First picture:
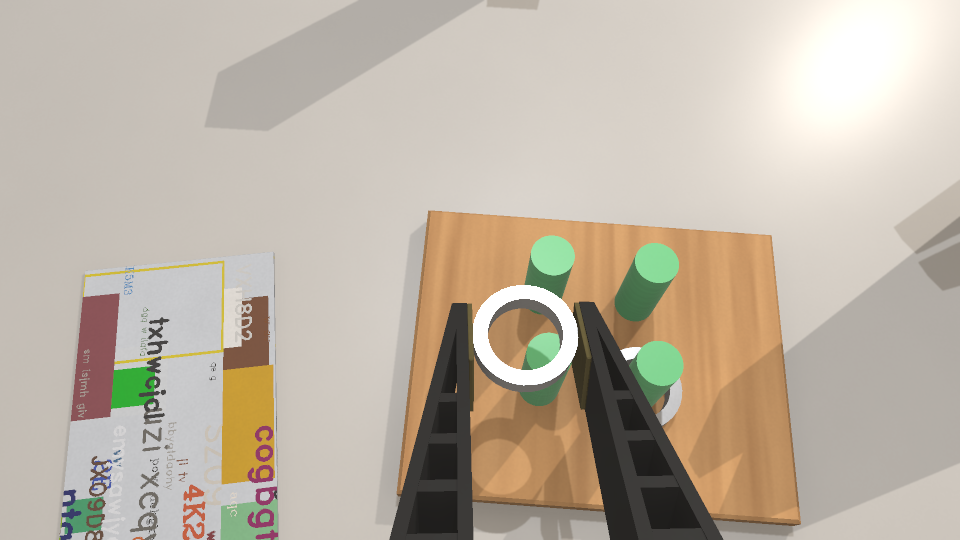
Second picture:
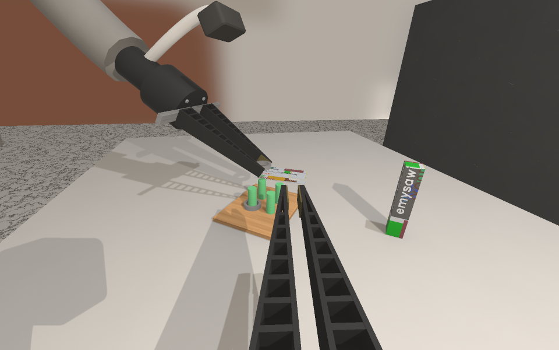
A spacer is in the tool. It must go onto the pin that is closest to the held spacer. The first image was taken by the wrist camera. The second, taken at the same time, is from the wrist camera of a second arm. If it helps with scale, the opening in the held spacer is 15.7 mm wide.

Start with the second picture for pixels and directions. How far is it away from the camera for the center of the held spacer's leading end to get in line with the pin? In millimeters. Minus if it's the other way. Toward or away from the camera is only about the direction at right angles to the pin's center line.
-8

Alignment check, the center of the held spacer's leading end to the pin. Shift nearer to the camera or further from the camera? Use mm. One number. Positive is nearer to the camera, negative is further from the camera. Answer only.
8

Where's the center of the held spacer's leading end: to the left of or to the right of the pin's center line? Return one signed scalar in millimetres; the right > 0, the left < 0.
1
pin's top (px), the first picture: [549, 354]
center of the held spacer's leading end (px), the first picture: [523, 342]
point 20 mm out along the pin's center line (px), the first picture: [559, 325]
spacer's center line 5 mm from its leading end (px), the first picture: [525, 334]
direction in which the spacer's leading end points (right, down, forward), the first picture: [-0.02, 0.41, 0.91]
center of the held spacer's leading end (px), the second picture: [262, 167]
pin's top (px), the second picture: [262, 179]
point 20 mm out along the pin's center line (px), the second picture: [262, 166]
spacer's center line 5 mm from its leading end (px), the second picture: [263, 164]
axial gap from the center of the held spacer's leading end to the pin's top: 15 mm
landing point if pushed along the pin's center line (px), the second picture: [262, 177]
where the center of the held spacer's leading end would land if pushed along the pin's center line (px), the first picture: [518, 363]

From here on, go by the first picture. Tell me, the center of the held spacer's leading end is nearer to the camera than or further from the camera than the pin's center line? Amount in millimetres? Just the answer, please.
nearer, 4 mm

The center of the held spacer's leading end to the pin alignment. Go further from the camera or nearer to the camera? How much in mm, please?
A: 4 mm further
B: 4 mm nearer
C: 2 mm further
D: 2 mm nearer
A
